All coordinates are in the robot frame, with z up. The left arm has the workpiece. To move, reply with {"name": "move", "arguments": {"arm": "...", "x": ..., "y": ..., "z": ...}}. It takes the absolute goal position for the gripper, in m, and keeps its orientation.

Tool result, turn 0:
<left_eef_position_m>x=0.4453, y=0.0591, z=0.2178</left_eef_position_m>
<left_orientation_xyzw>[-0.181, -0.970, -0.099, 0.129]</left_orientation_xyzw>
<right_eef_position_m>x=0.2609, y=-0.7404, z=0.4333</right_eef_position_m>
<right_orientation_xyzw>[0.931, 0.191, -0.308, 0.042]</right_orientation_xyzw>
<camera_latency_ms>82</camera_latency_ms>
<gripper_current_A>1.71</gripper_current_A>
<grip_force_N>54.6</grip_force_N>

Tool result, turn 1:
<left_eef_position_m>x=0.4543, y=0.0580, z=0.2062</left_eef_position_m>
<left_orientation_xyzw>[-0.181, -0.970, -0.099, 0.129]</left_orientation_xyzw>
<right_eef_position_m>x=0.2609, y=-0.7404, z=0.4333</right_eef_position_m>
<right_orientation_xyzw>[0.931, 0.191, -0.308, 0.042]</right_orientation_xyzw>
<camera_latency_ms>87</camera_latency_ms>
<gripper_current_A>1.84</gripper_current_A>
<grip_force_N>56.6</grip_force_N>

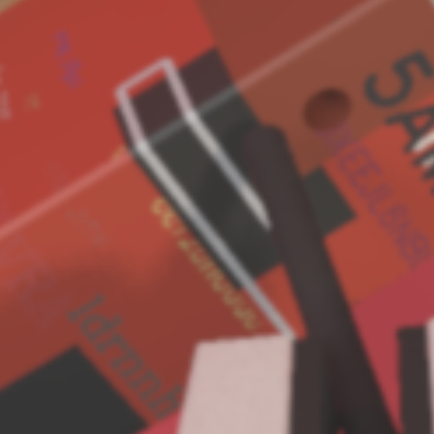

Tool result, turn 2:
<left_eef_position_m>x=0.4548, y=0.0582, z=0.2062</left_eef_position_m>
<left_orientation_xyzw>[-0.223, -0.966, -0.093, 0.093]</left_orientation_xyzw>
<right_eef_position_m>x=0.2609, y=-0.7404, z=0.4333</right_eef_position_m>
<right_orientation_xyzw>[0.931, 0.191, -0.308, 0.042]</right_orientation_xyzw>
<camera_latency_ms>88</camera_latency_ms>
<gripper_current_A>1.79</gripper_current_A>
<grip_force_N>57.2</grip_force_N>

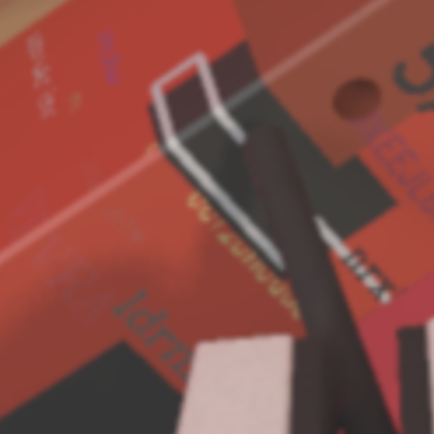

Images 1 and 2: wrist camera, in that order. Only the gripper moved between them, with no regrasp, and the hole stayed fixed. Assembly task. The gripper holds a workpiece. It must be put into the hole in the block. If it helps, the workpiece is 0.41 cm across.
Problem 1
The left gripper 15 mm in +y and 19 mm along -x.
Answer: {"name": "move", "arguments": {"arm": "left", "x": 0.4358, "y": 0.0732, "z": 0.2062}}

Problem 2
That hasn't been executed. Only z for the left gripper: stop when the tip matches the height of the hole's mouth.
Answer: {"name": "move", "arguments": {"arm": "left", "x": 0.4548, "y": 0.0582, "z": 0.2026}}
